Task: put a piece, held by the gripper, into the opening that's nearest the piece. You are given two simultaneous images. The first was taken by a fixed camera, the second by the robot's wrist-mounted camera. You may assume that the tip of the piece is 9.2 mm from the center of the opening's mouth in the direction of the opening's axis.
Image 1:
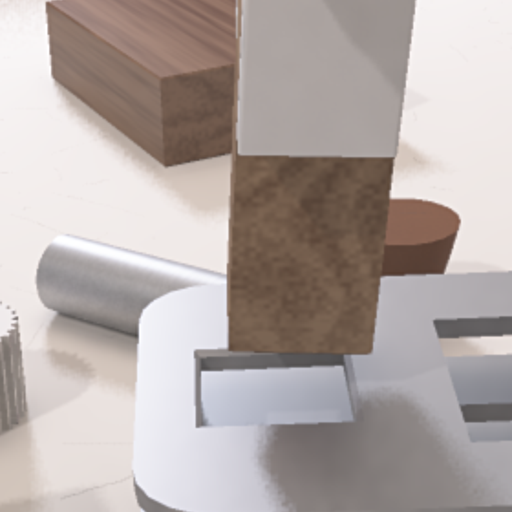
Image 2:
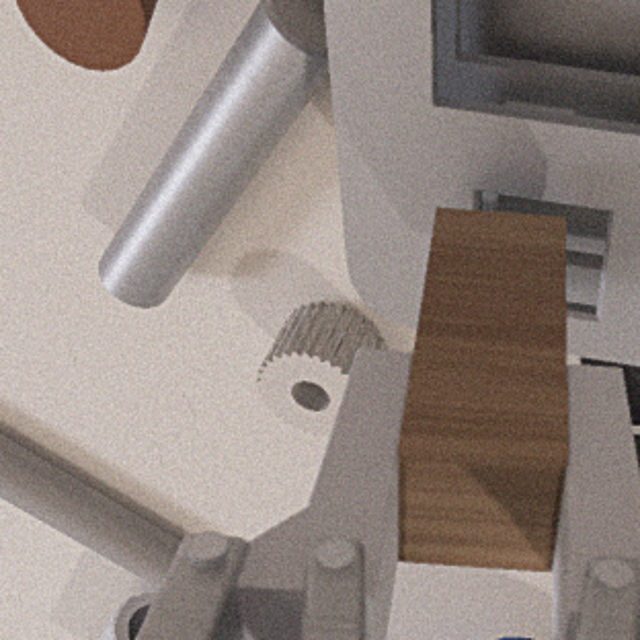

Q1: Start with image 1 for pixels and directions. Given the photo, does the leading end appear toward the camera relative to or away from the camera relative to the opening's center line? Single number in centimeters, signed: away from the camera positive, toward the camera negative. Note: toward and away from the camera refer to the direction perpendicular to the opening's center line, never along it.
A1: 0.66
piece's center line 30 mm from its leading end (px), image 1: (308, 159)
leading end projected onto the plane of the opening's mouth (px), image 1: (297, 364)
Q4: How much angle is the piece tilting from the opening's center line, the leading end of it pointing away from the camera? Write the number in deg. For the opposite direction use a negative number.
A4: 10
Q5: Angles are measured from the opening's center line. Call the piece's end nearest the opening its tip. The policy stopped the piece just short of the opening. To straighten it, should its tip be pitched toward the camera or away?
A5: Its tip should be pitched toward the camera.
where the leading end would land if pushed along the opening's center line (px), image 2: (507, 235)
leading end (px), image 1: (296, 315)
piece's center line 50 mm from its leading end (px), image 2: (484, 444)
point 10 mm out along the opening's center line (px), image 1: (274, 330)
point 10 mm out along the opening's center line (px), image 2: (529, 288)
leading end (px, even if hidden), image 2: (497, 263)
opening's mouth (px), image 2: (539, 258)
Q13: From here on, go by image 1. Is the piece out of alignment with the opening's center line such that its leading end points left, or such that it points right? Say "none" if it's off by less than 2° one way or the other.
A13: left
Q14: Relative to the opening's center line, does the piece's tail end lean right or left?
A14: right
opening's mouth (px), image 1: (275, 383)
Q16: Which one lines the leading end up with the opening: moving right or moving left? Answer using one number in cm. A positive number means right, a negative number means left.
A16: -0.37
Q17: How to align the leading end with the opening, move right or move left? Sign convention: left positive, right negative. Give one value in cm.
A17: 0.37
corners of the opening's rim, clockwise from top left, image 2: (478, 193), (608, 213), (595, 317), (476, 298)
